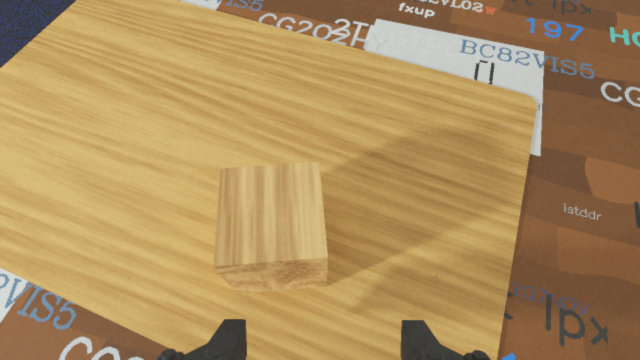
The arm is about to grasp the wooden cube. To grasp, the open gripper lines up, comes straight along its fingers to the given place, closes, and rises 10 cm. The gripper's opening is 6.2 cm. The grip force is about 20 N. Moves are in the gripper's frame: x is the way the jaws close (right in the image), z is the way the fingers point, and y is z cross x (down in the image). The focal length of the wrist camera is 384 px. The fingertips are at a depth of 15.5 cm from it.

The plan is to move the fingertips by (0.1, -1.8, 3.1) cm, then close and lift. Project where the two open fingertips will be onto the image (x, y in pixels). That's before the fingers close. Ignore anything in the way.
(259, 264) and (390, 264)

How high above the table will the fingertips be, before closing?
1.7 cm

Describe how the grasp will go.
A finger hits the wooden cube on the way in.
